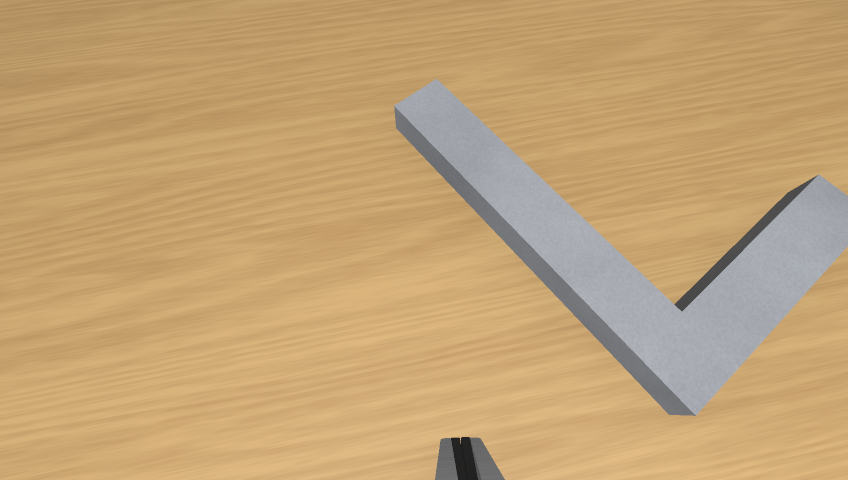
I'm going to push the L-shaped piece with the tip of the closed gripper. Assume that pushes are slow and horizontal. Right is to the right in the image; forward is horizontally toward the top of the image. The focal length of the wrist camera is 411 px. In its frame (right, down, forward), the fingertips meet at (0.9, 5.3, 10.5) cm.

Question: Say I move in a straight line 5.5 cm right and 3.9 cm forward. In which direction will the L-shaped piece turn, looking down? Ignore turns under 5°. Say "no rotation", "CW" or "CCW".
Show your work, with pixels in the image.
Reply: The push goes from (460, 445) to (643, 296).
In the image, it goes mostly right.
The center of mass is at (619, 241).
The push's line passes below the center of mass.
Pushing right, below the center of mass, turns it counterclockwise.
Answer: CCW
